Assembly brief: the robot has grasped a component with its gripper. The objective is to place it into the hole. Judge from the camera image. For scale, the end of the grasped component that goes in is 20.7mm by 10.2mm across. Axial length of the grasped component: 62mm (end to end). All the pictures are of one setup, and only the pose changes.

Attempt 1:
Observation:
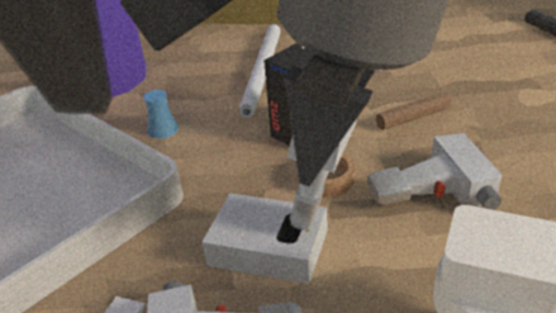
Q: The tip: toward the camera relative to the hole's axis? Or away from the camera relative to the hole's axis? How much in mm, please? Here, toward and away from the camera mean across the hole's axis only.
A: Away, 2 mm
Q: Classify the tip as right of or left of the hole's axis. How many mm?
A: Right, 6 mm
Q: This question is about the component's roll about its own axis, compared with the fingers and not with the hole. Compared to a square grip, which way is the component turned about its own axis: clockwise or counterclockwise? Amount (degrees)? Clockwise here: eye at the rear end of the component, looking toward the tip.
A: 0°
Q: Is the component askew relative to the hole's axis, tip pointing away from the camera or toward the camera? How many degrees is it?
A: Toward, 2°
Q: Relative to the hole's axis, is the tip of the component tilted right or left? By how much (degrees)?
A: Left, 13°
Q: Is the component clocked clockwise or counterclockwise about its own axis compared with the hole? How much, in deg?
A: Clockwise, 1°

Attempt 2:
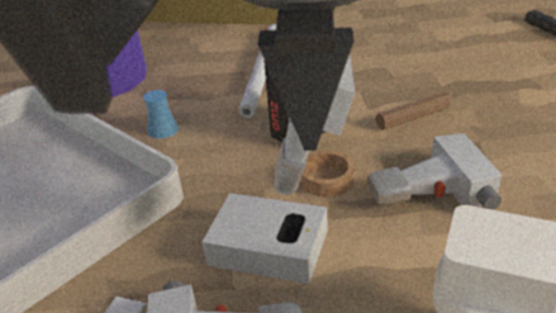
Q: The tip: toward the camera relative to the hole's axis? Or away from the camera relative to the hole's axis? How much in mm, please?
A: Away, 1 mm
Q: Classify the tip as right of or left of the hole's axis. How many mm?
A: Left, 2 mm
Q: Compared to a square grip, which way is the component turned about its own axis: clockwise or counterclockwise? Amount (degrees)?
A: Counterclockwise, 1°
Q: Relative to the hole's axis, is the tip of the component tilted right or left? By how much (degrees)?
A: Left, 19°
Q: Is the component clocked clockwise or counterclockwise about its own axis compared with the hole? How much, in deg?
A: Counterclockwise, 15°

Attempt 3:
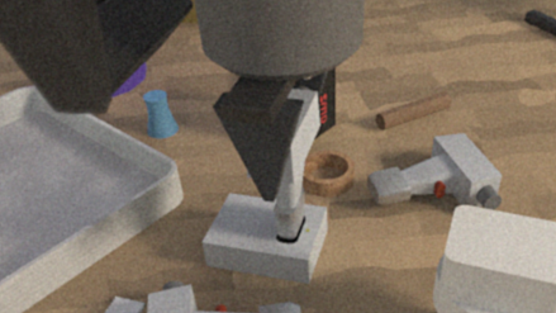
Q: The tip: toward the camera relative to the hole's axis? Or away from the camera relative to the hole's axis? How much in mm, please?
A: 0 mm
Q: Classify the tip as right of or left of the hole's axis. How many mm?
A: 0 mm
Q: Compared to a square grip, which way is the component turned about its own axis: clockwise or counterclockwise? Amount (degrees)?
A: 0°
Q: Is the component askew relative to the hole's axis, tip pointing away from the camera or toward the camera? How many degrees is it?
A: 0°
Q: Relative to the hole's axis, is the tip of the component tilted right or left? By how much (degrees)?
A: 0°
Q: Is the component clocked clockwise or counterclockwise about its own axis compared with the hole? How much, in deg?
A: 0°

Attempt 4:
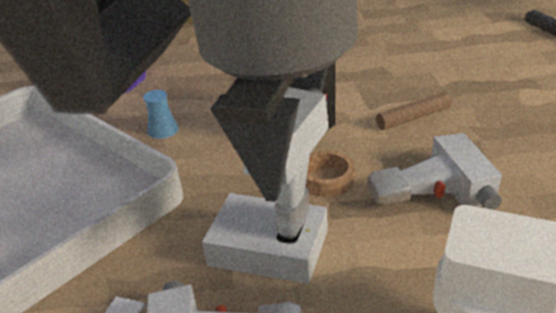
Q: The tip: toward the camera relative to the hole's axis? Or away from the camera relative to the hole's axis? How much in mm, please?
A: Away, 1 mm
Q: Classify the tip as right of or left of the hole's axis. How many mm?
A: Right, 1 mm
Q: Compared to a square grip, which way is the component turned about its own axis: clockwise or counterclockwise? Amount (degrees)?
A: Clockwise, 9°
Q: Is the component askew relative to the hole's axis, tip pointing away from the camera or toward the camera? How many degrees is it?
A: 0°
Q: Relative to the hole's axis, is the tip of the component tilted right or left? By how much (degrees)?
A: 0°
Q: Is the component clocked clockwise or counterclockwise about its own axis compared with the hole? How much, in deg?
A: Clockwise, 9°

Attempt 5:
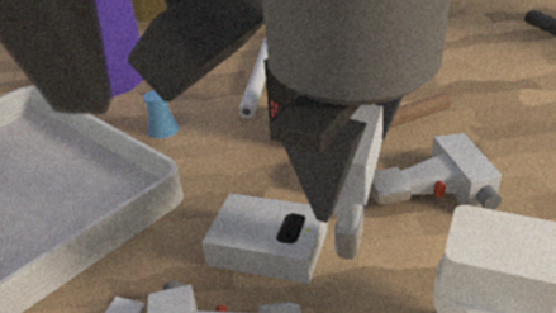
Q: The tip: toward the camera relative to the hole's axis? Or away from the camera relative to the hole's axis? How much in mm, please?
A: Toward, 14 mm
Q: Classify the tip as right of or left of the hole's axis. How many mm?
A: Right, 26 mm
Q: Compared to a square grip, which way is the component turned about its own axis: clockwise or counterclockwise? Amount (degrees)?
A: Counterclockwise, 14°
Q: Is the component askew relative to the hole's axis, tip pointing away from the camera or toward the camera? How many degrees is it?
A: 0°
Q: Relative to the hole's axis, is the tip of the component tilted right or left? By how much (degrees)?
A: 0°
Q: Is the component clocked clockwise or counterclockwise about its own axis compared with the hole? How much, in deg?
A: Counterclockwise, 1°

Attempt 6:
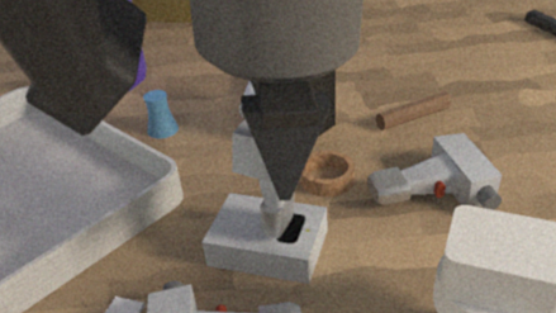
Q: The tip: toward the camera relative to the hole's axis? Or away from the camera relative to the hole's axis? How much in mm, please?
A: Toward, 1 mm
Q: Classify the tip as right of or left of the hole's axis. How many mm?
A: Left, 6 mm
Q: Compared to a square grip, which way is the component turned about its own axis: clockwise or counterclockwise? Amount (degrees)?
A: Clockwise, 30°
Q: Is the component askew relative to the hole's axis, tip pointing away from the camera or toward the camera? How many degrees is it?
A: 0°
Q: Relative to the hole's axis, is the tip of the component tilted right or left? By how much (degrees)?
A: Left, 4°
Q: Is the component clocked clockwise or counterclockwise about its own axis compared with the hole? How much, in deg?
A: Clockwise, 7°

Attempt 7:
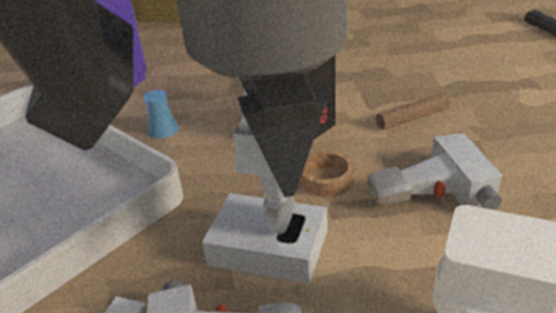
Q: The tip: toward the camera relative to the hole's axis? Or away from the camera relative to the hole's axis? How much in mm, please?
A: Away, 3 mm
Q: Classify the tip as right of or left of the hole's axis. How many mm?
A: Left, 5 mm
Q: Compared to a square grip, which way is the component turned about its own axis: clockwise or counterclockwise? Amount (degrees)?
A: Clockwise, 27°
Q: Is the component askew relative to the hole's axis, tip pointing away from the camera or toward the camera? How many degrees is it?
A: 0°
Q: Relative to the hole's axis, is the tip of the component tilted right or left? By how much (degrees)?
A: 0°
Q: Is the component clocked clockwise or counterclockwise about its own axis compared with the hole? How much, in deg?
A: Counterclockwise, 1°

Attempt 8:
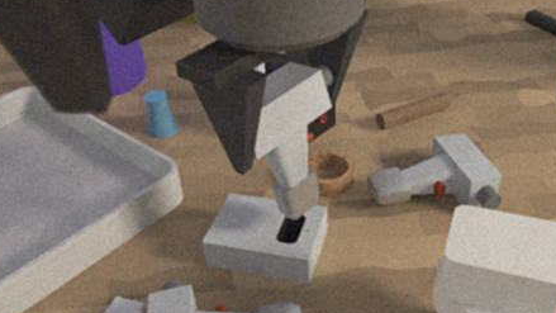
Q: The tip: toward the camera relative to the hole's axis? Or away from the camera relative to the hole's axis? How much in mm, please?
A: 0 mm
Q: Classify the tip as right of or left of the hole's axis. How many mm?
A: Right, 5 mm
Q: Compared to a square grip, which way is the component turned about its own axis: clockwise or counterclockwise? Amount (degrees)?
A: Clockwise, 7°
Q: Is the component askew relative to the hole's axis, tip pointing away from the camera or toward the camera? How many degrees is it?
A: Toward, 2°
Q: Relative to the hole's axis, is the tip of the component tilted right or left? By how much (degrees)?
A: Right, 9°
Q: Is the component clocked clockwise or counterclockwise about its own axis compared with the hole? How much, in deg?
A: Clockwise, 29°
